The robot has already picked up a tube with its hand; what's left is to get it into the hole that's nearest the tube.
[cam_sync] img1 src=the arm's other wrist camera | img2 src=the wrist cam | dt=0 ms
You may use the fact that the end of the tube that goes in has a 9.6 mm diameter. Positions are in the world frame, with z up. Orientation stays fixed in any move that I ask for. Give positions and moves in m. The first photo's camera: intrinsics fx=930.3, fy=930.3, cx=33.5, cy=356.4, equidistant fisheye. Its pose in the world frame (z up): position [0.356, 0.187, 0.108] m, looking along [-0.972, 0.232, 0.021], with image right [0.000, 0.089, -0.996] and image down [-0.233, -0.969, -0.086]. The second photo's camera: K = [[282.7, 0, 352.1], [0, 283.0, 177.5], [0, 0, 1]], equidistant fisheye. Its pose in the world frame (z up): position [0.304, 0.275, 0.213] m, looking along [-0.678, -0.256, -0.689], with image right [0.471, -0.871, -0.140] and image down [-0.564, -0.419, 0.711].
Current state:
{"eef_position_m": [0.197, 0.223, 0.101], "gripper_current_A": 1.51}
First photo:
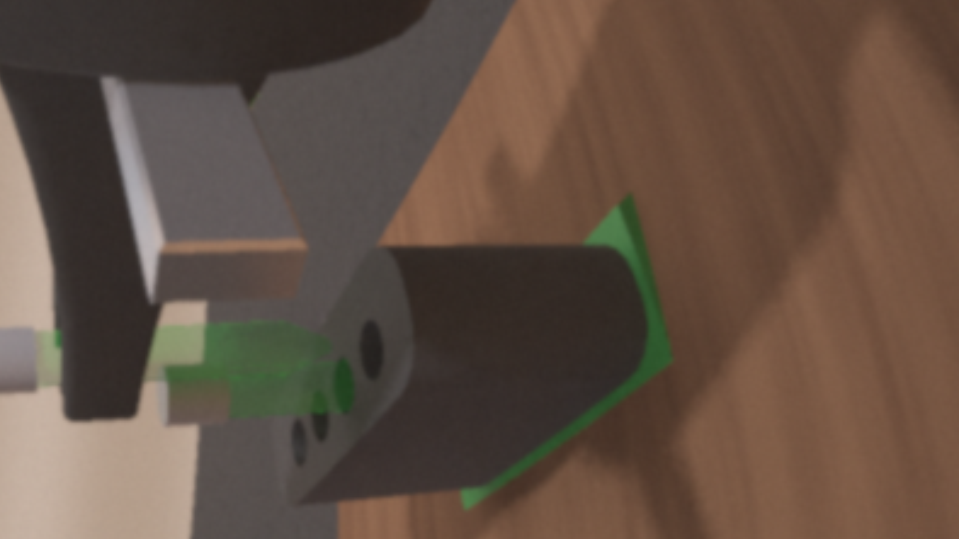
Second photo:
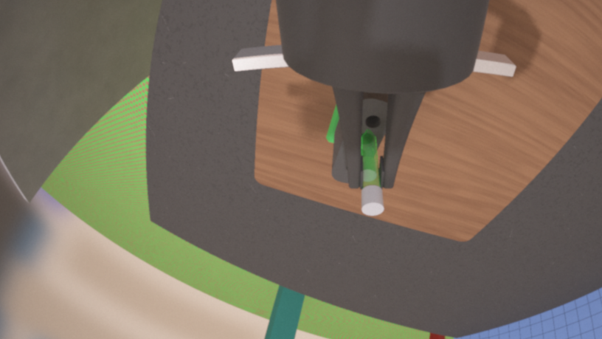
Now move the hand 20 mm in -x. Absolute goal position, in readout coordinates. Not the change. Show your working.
Now at [0.197, 0.223, 0.101]
Move by [-0.020, 0.000, 0.000]
x: 0.197 - 0.020 = 0.177
y: 0.223 + 0.000 = 0.223
z: 0.101 + 0.000 = 0.101
So: [0.177, 0.223, 0.101]

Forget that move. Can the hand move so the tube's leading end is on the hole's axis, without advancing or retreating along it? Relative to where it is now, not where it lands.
[0.004, -0.002, 0.000]
